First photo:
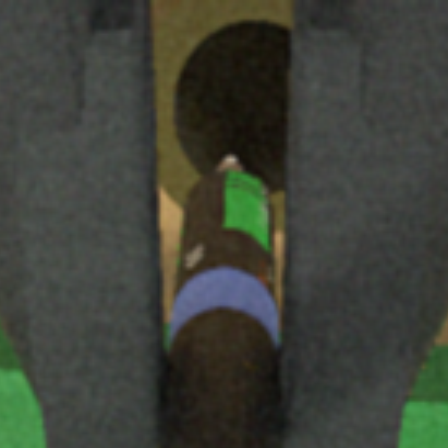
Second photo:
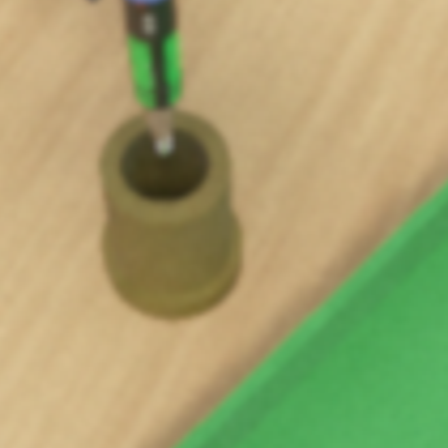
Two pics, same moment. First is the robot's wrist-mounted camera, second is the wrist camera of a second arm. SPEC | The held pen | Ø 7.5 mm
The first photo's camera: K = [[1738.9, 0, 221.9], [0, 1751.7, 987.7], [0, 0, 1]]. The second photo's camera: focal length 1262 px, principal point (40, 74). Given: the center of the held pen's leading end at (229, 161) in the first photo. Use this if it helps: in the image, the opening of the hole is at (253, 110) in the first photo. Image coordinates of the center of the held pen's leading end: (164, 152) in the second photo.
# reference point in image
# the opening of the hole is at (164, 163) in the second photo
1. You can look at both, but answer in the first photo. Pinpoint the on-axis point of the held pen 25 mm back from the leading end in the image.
(227, 244)
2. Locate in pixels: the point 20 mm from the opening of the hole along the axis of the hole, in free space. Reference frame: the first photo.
(255, 167)
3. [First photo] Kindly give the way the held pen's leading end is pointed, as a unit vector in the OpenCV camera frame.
[0.01, -0.63, 0.78]
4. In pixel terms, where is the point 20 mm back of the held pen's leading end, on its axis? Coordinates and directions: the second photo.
(157, 80)
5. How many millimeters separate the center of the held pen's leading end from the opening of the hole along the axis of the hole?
9 mm
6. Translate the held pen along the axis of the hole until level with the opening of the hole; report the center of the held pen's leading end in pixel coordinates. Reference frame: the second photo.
(166, 180)
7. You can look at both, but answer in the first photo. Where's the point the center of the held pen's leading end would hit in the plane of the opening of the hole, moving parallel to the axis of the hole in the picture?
(230, 137)
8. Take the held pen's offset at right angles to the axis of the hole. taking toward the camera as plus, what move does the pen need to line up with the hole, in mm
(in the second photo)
-3 mm
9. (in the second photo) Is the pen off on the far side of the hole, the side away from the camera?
No
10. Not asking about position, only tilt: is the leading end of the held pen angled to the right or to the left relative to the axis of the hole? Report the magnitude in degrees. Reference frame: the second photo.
0°
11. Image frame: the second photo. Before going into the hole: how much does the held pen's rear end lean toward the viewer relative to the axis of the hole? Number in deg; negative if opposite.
0
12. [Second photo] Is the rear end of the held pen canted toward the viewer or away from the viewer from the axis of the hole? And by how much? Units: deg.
0°
